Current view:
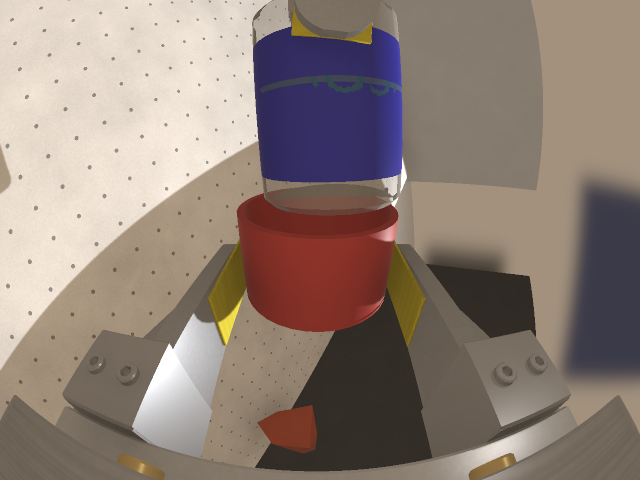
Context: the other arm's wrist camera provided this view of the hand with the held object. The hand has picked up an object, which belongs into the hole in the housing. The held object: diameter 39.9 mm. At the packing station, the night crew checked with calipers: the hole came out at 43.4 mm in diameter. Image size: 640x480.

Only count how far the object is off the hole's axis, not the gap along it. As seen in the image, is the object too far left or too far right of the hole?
Too far right
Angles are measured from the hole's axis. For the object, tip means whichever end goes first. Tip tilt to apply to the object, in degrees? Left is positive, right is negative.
+4°
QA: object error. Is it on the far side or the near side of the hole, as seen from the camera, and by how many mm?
Far side, 1.6 mm
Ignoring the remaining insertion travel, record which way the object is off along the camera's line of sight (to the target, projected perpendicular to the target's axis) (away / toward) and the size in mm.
Away, 1.6 mm
